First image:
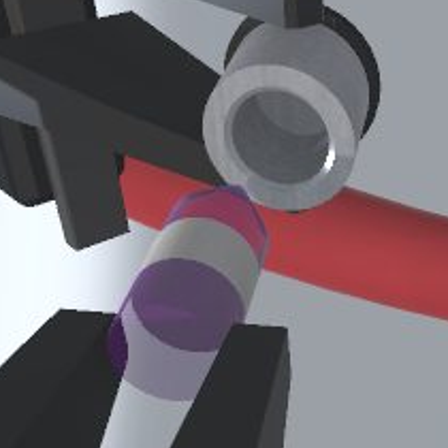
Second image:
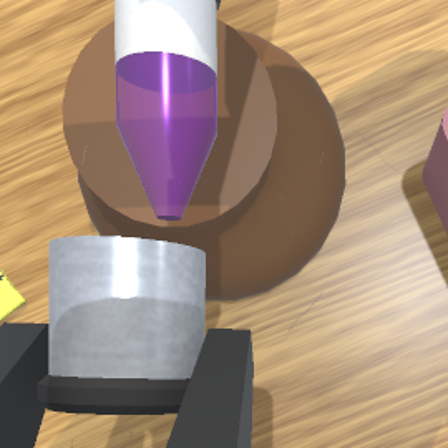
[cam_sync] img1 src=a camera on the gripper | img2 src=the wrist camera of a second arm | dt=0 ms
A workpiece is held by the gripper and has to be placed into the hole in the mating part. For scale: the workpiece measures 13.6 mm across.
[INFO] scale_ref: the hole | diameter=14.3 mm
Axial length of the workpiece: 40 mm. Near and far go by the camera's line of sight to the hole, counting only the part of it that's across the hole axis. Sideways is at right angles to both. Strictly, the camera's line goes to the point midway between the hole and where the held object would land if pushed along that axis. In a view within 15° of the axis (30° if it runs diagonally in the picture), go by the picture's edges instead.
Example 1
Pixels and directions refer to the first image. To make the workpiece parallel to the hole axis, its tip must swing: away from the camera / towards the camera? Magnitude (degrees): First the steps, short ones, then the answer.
If it were straight, the workpiece would be seen about 32° from end-on
It's seen about 30° from end-on
Its tail end leans 32 - 30 = 2° towards the camera, so its tip points away from the camera
Final answer: 2° towards
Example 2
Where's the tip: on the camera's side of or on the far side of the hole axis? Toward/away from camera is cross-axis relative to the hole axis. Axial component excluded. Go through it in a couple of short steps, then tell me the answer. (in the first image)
The first image: tip at [236, 195], hole at [279, 141]
The second image: tip at [168, 218], hole at [130, 249]
Let g be the gap along the axis, d the offset away from the first image's camera, and s the offset to the right in the first image
s ≈ -2.7 mm
In the first image it looks 9.7 mm out along the axis: 0.46 g + 0.89 d + 0.02 s = 9.7
In the second image it looks 4.7 mm out along the axis: 0.99 g + 0.09 d - 0.11 s = 4.7
Solving: g = 3.6 mm, d = 9.1 mm
Final answer: far side
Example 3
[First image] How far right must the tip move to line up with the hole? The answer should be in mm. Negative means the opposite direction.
+2.7
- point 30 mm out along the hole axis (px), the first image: [235, 250]
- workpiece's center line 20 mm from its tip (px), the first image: [206, 264]
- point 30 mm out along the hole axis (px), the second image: [132, 44]
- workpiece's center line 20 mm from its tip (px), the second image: [167, 74]
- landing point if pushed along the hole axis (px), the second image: [168, 244]
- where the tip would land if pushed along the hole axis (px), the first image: [241, 183]
